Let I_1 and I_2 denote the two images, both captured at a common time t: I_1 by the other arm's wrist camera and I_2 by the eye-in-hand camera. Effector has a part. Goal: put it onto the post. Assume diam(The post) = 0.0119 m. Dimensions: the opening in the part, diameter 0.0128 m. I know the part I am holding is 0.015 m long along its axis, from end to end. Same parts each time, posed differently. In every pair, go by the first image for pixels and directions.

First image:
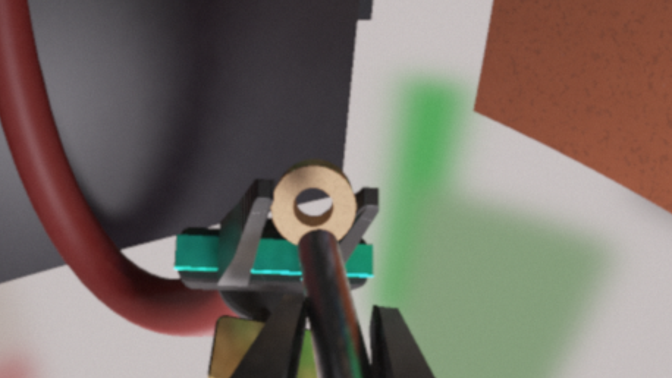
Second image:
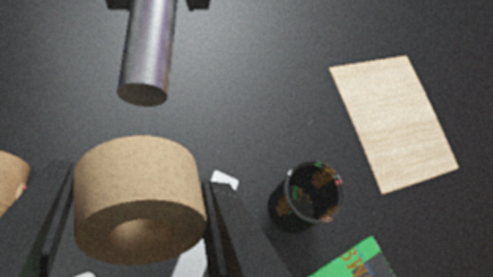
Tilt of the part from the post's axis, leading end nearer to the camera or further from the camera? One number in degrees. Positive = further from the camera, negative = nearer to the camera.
-19.9
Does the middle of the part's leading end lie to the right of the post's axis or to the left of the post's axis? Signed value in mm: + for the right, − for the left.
1
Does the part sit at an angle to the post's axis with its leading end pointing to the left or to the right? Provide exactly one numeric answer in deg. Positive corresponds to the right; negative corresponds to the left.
-4.2
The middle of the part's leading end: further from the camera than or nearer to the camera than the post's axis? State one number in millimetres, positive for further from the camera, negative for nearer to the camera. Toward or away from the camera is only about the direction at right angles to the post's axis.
-1

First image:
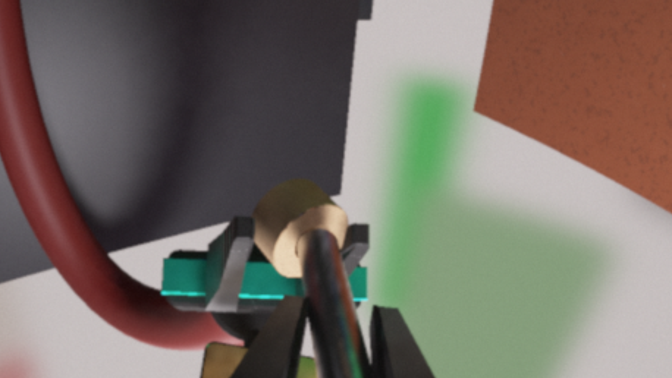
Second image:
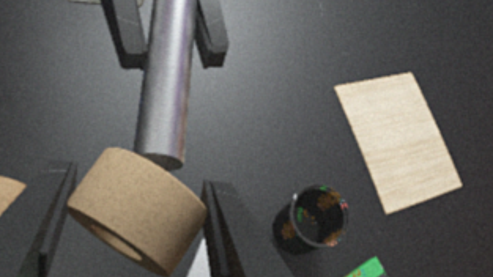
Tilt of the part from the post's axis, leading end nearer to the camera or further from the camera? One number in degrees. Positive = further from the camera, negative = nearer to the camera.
11.7
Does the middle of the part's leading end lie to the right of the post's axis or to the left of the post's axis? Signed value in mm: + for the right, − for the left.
-1
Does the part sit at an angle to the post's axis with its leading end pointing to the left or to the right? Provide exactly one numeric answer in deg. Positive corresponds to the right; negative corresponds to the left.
24.5
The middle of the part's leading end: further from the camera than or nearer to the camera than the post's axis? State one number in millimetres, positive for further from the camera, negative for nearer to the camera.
3

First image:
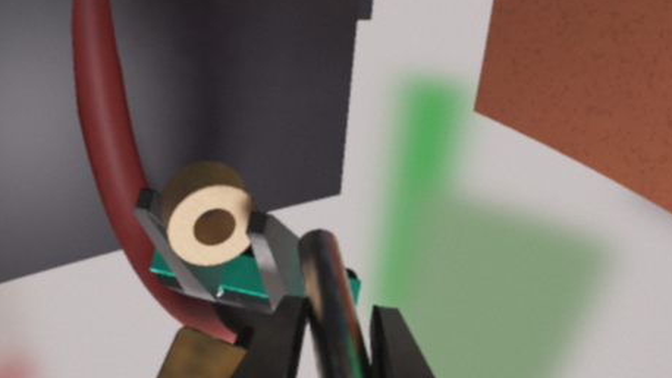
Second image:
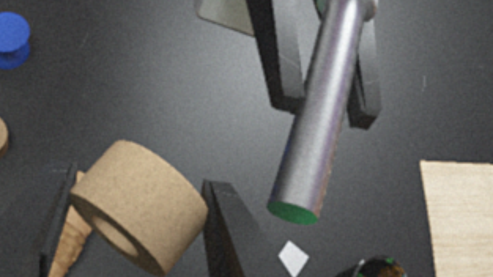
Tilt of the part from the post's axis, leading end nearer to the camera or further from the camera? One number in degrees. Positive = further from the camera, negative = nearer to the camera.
2.2
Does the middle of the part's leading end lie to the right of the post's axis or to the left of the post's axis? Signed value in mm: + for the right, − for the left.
-29
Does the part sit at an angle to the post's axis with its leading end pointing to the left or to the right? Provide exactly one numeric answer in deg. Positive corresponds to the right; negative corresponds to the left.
16.9
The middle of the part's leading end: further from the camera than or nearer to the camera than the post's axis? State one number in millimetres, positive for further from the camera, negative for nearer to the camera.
-6

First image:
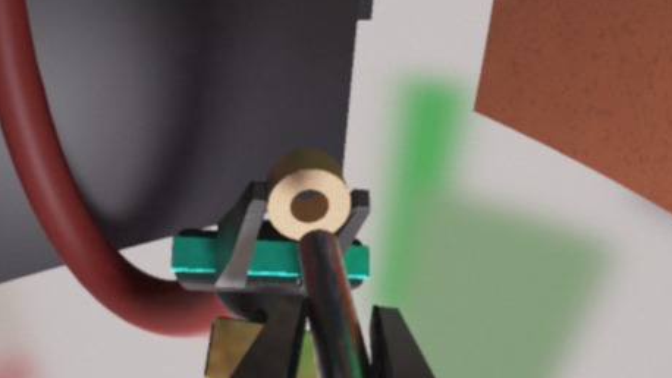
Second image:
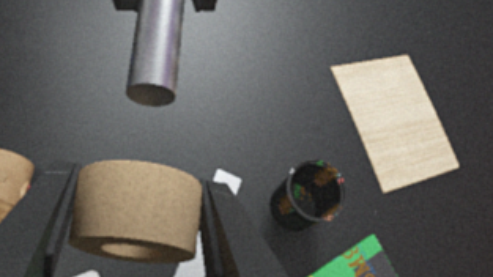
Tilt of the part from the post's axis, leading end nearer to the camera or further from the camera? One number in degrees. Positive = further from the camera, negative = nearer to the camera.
0.0
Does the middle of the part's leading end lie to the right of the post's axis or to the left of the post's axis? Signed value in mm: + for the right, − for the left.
0
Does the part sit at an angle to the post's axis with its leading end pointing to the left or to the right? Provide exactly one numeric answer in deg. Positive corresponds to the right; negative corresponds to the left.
0.0
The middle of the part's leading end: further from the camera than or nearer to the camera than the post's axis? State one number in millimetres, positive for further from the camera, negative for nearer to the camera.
0
